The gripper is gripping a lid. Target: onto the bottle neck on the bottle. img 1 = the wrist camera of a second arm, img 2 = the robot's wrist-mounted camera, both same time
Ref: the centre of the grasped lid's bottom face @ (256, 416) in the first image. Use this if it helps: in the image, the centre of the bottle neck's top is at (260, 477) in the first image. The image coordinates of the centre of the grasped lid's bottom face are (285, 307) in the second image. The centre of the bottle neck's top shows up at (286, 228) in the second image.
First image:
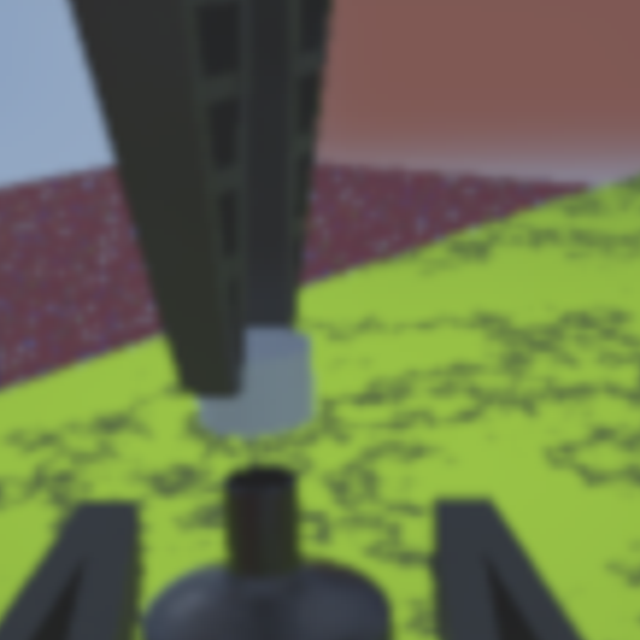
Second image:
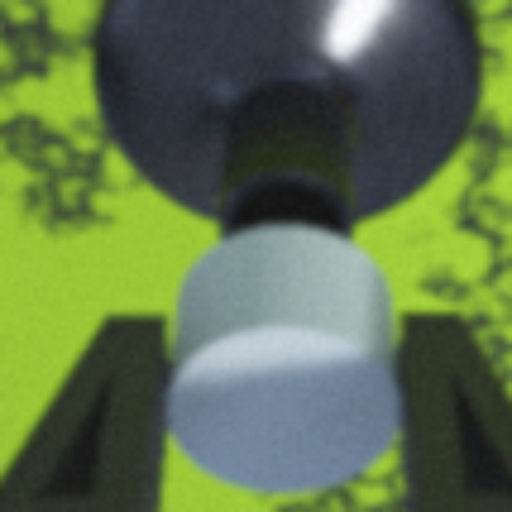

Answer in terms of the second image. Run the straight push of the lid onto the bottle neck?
Yes. It's lined up and straight, so push it straight on.
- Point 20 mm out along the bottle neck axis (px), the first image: (253, 360)
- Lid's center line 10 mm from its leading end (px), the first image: (253, 357)
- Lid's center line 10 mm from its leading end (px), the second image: (283, 393)
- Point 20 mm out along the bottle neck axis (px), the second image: (283, 389)
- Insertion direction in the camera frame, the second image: [-0.01, -0.52, 0.85]
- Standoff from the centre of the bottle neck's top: 10.5 mm
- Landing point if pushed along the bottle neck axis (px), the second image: (286, 228)
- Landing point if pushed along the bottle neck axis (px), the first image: (260, 477)
